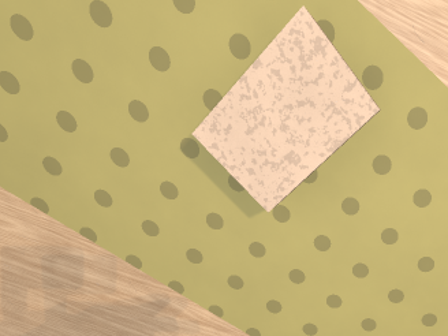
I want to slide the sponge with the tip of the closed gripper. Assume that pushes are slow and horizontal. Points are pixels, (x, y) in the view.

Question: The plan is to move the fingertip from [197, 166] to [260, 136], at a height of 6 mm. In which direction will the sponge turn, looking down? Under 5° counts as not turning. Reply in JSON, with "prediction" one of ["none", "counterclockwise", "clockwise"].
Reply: {"prediction": "none"}
